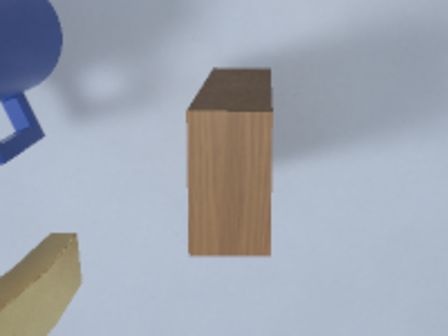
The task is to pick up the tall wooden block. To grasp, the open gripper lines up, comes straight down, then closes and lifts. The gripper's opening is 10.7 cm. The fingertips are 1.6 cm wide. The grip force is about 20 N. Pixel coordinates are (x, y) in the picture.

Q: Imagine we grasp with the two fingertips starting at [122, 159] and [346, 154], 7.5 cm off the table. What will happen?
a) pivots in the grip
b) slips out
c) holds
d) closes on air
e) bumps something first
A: c
